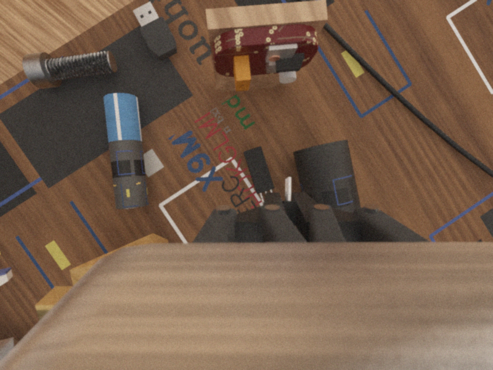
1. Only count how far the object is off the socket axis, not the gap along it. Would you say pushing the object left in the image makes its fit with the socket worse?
No
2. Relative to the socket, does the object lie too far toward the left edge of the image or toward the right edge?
It lies too far toward the right edge.
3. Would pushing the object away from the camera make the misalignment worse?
No
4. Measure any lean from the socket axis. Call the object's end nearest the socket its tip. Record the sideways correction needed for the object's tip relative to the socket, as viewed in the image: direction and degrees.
Left, 8°
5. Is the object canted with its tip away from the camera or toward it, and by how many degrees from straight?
Tip away from the camera, 6°
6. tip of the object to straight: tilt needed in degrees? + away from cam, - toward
-6°
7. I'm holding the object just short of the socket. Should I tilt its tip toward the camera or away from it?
Toward the camera.
